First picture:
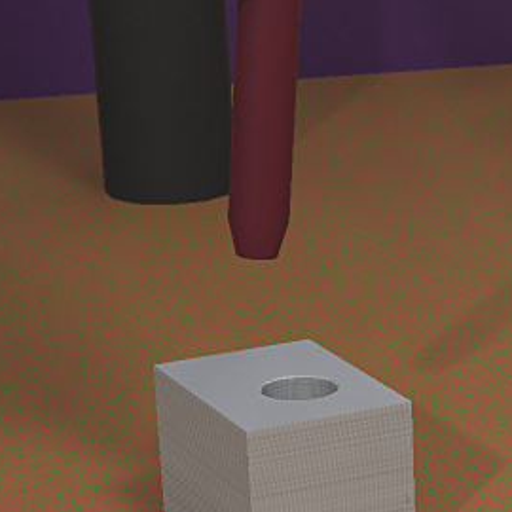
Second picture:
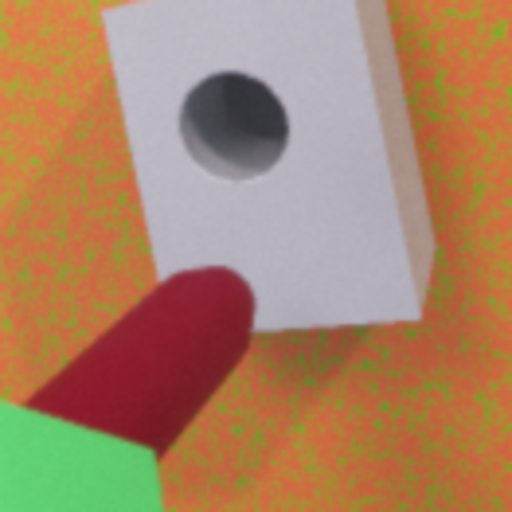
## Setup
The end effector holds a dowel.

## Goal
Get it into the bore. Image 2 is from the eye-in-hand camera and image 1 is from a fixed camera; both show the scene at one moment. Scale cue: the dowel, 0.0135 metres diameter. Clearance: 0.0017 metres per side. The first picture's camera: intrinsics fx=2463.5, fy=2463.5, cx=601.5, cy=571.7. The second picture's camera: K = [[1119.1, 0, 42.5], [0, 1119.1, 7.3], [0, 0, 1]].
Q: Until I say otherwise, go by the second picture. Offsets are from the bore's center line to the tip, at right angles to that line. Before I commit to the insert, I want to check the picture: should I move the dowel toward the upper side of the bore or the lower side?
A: Move it toward the upper side in the picture.

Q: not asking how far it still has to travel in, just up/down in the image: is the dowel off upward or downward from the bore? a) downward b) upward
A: a

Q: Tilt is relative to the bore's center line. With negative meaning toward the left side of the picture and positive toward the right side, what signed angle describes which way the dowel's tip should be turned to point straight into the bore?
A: -6°

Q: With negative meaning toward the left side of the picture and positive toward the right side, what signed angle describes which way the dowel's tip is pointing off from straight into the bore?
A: +6°

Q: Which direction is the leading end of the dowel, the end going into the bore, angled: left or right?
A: right

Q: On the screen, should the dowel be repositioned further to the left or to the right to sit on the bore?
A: It should be repositioned further to the left.

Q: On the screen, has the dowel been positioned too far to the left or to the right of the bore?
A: It has been positioned too far to the right.

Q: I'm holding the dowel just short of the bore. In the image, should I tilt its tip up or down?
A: Down

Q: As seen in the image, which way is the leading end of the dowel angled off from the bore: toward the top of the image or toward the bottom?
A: top

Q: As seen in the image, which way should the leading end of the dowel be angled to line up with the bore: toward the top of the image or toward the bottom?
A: bottom
